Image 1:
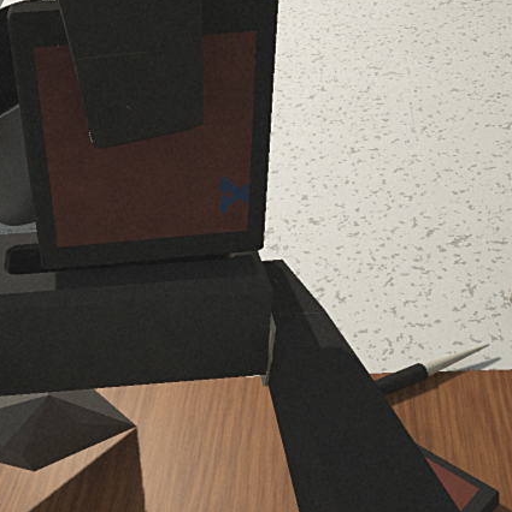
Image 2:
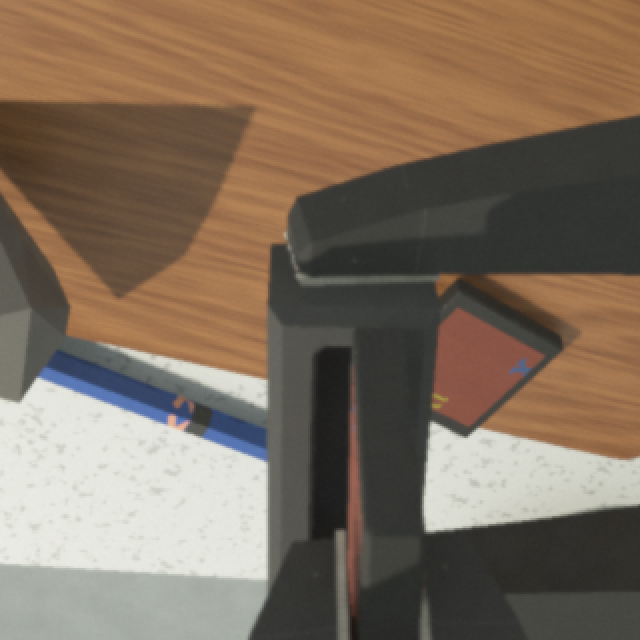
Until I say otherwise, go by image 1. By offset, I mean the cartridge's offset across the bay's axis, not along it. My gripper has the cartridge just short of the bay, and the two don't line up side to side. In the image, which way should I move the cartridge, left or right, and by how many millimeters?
Left, 6 mm
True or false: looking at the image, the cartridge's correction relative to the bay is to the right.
False
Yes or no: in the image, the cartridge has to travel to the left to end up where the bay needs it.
Yes
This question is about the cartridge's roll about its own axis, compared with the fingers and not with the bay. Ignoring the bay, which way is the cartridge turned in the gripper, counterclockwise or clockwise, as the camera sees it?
It's turned clockwise in the gripper.
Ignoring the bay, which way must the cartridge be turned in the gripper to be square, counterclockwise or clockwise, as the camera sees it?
It must be turned counterclockwise in the gripper.
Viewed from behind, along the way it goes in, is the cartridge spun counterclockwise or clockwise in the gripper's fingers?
clockwise
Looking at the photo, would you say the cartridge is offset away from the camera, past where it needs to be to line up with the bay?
No
